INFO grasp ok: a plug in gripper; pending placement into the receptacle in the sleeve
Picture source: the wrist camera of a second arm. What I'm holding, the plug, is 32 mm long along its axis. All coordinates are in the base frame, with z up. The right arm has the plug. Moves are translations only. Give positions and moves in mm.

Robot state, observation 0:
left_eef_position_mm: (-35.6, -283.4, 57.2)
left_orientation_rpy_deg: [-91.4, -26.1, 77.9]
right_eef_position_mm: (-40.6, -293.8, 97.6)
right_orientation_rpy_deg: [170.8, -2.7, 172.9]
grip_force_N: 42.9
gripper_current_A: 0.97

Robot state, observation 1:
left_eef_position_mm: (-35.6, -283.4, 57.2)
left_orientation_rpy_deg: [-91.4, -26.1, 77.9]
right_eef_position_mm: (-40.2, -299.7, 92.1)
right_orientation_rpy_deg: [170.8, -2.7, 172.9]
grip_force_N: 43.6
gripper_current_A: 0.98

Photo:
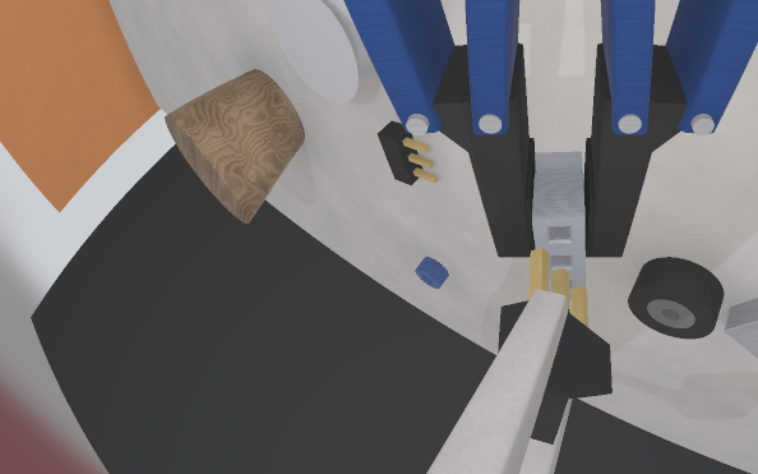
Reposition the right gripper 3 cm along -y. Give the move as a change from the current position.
(0.0, -30.0, 0.0)
